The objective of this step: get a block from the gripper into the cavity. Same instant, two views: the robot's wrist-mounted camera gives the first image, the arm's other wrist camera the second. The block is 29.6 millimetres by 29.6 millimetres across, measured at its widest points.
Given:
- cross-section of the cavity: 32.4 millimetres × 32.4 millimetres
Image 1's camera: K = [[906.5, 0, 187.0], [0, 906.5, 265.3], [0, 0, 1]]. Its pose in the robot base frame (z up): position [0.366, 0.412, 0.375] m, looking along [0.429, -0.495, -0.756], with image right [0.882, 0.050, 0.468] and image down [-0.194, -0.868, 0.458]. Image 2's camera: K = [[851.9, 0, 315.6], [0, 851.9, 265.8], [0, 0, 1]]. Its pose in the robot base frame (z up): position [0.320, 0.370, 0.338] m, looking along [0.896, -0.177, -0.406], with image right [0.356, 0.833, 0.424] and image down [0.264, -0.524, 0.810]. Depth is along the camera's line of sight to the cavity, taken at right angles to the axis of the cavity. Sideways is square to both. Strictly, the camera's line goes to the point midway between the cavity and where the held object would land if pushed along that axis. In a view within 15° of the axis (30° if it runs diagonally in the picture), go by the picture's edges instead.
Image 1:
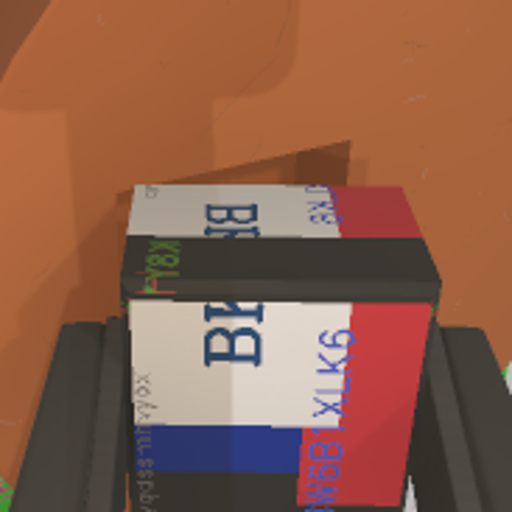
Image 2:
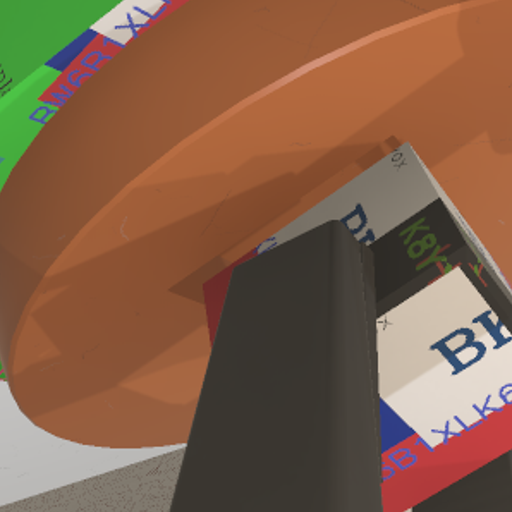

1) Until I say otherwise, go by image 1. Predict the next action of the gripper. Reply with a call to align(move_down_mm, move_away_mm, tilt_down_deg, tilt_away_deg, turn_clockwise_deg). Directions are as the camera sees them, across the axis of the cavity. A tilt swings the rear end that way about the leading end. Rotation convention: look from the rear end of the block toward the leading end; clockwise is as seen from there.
align(1.0, 2.2, -21, 20, 0)
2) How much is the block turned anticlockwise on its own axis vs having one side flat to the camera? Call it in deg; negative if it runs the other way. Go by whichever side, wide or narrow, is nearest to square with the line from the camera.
-7
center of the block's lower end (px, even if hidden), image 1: (262, 293)
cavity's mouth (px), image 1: (236, 280)
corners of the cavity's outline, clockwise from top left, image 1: (115, 192), (351, 139), (329, 347), (125, 416)
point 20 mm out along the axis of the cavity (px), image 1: (327, 365)
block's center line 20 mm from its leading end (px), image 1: (272, 398)
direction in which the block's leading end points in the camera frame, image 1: [0.02, -0.50, 0.86]
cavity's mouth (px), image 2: (329, 250)
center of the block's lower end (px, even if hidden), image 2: (366, 284)
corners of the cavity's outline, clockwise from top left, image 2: (166, 290), (393, 134), (464, 218), (284, 335)
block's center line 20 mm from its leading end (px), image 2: (409, 395)
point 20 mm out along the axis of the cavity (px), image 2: (400, 382)
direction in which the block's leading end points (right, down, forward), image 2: [-0.19, -0.59, 0.79]
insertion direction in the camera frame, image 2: [-0.42, -0.81, 0.41]
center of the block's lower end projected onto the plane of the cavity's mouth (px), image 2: (342, 240)
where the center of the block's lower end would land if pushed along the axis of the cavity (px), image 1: (232, 266)
